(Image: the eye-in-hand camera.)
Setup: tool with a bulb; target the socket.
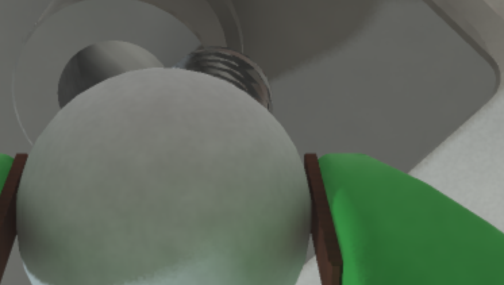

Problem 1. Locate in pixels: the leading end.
[219, 97]
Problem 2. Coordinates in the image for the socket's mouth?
[116, 96]
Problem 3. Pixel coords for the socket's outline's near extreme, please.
[129, 42]
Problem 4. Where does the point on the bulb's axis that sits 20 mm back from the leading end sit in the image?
[186, 166]
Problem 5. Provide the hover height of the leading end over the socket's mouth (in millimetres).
2.1 mm
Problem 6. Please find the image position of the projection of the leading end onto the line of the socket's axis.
[113, 102]
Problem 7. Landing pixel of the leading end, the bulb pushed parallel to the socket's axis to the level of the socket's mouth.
[220, 91]
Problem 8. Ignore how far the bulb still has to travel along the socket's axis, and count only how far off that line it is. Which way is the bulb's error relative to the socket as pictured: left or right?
Right
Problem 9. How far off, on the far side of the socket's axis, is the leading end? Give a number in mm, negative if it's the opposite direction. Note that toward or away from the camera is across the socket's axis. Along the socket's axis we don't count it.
-4.3
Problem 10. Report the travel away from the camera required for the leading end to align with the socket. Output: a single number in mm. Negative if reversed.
4.3
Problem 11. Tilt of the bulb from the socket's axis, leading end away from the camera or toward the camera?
Toward
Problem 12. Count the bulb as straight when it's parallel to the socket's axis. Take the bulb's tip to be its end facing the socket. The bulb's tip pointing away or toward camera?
toward
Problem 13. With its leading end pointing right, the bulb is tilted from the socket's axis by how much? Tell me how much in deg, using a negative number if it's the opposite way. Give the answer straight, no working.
7
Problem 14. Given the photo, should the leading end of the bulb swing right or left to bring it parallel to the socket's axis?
Left
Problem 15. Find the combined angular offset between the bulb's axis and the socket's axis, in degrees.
7 deg
